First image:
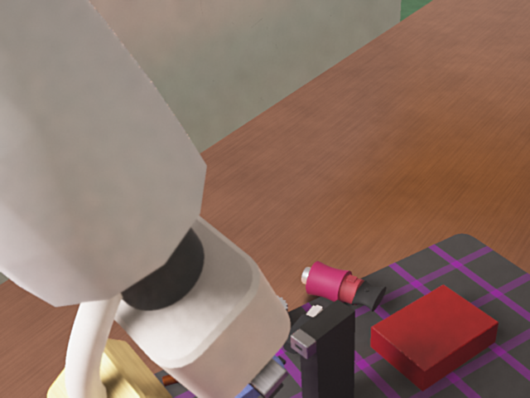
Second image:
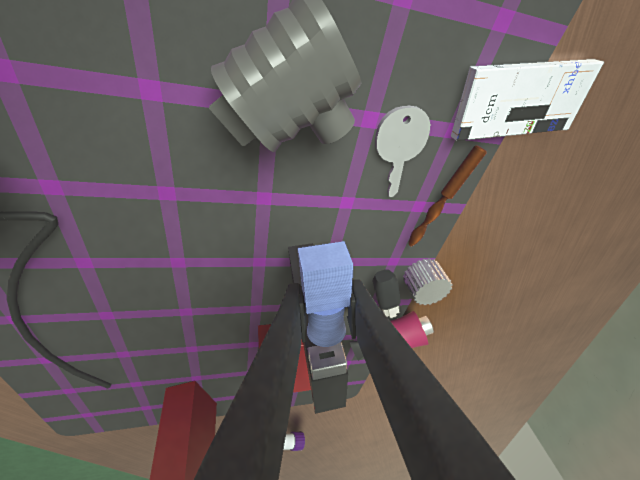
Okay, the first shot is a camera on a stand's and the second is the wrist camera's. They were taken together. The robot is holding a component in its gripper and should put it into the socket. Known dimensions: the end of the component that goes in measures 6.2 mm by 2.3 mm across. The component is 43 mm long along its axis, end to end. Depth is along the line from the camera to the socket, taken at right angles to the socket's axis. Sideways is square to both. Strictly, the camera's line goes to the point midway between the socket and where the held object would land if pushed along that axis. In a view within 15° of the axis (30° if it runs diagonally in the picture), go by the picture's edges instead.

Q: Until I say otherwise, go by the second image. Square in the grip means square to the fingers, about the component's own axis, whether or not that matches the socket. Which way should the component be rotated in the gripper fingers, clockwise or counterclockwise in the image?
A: Clockwise
